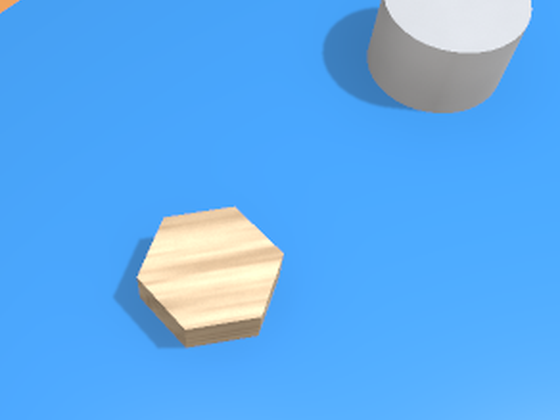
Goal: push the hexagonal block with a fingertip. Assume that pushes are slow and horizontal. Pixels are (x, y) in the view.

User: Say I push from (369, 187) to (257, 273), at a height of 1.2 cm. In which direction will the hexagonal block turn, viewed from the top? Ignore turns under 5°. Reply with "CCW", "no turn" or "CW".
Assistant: CW
